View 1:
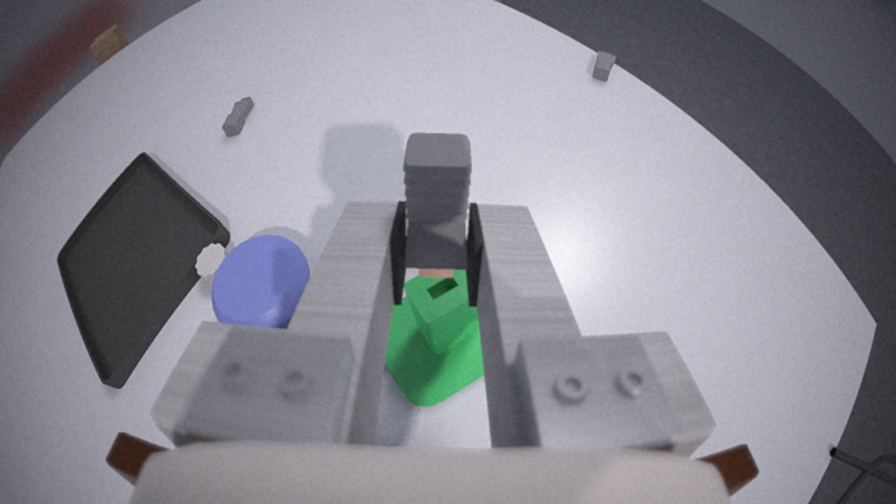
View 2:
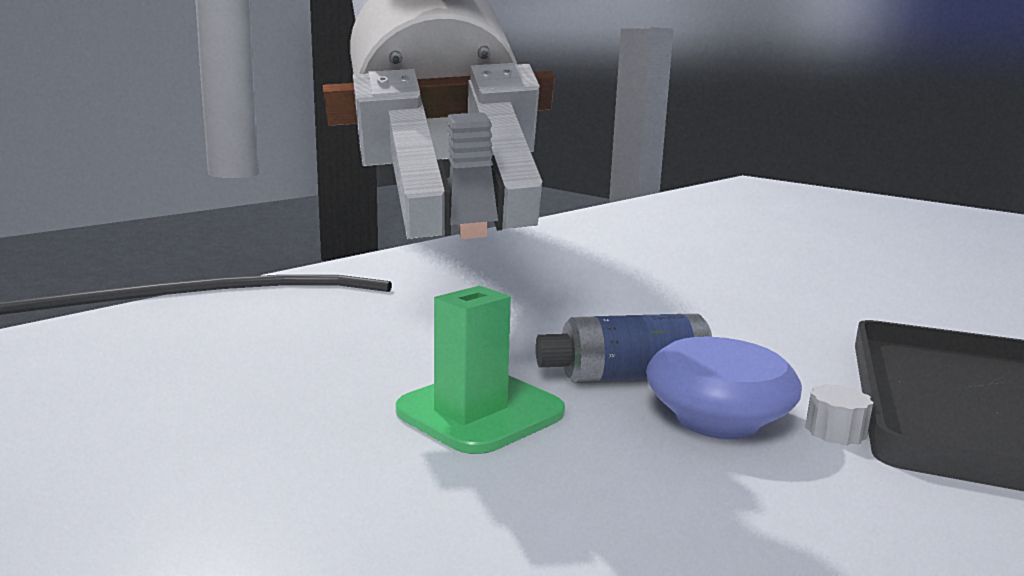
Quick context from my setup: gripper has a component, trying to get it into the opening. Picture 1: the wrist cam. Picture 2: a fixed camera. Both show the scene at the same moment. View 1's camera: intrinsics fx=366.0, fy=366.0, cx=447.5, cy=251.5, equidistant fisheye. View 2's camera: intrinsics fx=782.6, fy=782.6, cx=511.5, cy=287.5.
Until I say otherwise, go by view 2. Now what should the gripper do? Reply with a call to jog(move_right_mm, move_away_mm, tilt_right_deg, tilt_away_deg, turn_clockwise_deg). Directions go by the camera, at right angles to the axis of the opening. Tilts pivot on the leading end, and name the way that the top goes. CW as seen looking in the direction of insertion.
jog(0.2, -4.6, 3, 9, -32)
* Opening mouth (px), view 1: (442, 287)
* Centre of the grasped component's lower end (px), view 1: (436, 271)
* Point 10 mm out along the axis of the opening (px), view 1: (440, 273)
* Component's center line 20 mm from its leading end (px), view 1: (436, 222)
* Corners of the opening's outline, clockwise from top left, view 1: (426, 289), (451, 274), (458, 285), (433, 300)
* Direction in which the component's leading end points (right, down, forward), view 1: [-0.03, 0.63, 0.78]
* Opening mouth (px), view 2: (472, 296)
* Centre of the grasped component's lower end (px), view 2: (473, 236)
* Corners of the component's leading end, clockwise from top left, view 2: (459, 235), (484, 232), (486, 236), (461, 239)
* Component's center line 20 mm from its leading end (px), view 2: (471, 180)
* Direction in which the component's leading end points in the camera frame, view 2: [0.01, 0.89, 0.45]
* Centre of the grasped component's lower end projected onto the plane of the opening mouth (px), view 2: (472, 292)
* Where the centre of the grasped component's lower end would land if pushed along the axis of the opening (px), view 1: (440, 299)
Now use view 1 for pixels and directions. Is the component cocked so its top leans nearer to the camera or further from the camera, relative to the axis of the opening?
Further
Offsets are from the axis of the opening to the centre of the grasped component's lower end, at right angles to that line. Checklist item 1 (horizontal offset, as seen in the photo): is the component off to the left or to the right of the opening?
Left
